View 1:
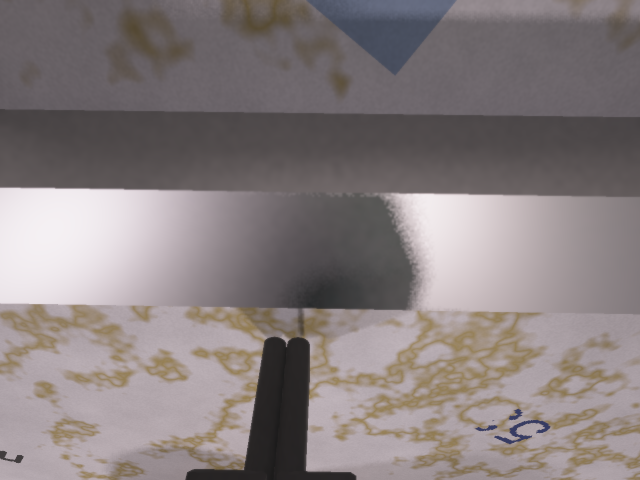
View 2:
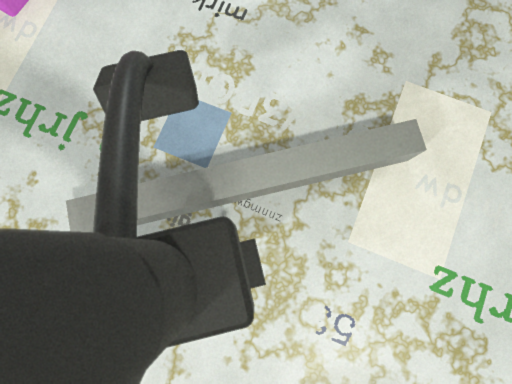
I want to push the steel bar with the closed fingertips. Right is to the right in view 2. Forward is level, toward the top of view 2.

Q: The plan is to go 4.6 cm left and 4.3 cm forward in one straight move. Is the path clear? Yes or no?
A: No
